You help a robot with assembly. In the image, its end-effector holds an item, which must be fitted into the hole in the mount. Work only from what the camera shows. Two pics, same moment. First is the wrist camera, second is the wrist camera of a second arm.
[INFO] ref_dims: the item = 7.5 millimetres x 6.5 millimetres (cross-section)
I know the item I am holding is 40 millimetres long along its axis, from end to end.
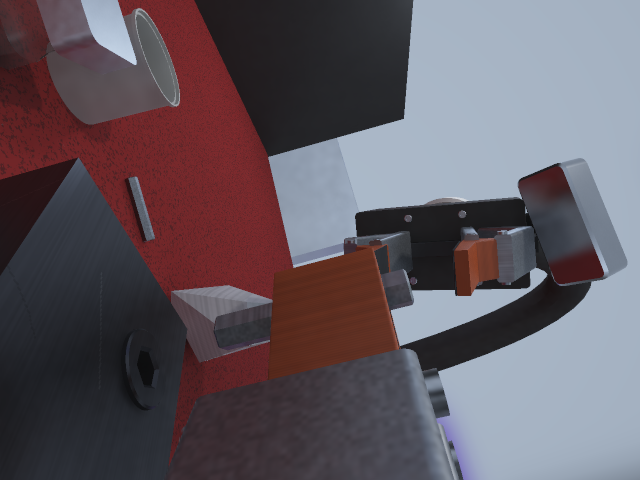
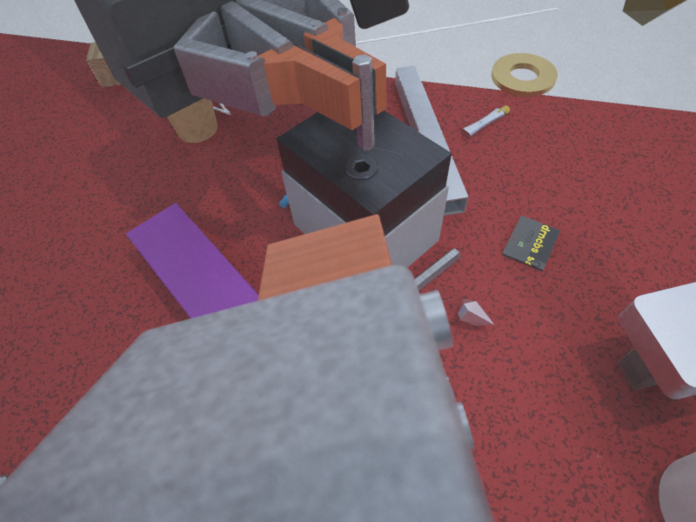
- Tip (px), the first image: x=220, y=333
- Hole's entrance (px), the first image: x=148, y=367
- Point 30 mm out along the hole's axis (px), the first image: x=293, y=327
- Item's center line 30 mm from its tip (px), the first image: x=361, y=298
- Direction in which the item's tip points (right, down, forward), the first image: [-0.96, 0.26, 0.11]
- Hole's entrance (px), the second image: x=361, y=165
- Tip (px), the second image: x=366, y=146
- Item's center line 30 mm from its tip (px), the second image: x=363, y=83
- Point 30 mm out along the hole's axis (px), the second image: x=359, y=113
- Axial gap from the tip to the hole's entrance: 14.7 mm
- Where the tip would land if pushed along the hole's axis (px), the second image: x=367, y=169
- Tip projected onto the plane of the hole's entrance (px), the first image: x=152, y=352

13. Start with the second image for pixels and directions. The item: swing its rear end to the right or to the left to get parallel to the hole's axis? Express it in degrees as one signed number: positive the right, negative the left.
1

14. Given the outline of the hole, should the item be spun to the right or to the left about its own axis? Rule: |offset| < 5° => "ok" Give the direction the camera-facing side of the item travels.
ok

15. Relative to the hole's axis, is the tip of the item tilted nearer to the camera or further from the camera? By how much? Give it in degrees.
Nearer, 5°

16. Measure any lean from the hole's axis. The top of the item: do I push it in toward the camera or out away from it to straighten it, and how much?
In toward the camera, 5 degrees

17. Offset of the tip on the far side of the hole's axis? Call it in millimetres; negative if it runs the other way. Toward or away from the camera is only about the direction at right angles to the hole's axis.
-2.8

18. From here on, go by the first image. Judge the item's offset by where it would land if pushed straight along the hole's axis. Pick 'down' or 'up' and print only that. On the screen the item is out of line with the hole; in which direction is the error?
up

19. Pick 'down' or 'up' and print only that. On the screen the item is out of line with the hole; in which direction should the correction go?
down
